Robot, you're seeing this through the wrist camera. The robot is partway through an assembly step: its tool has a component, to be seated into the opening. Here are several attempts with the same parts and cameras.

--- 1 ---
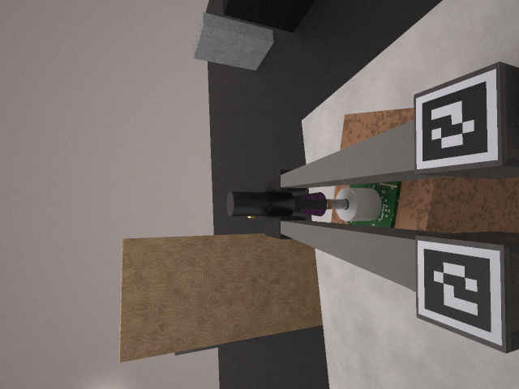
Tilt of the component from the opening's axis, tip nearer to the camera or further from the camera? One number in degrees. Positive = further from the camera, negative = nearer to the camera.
-1

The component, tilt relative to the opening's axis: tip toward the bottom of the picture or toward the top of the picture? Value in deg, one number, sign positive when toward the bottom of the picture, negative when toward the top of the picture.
0

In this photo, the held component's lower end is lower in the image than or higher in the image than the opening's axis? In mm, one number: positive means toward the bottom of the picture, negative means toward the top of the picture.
0.0

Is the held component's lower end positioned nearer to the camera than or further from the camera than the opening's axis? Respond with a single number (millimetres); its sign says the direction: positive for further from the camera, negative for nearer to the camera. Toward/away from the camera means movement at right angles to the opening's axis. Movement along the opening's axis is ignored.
-0.1
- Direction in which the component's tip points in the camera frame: [0.93, 0.01, 0.37]
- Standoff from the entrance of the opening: 0.7 mm

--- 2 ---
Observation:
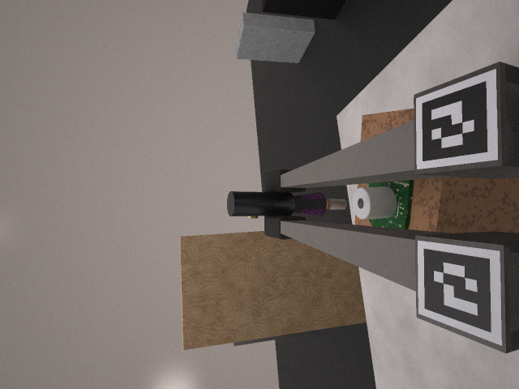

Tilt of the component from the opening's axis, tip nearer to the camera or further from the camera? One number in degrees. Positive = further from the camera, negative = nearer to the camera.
10

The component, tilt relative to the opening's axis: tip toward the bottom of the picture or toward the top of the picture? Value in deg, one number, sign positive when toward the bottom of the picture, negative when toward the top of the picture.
2

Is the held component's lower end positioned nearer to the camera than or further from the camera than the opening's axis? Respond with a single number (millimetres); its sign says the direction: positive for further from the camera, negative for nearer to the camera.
-5.7
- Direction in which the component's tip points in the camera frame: [0.92, 0.02, 0.39]
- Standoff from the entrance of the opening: 14.0 mm
